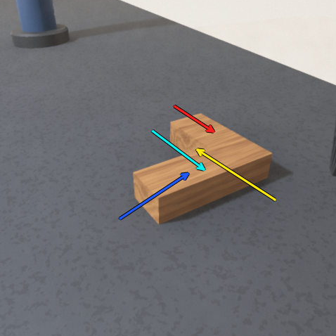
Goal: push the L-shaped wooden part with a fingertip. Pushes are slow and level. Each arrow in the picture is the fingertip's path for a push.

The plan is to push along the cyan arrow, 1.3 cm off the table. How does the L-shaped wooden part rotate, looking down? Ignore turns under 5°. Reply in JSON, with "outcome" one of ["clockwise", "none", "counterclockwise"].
{"outcome": "counterclockwise"}
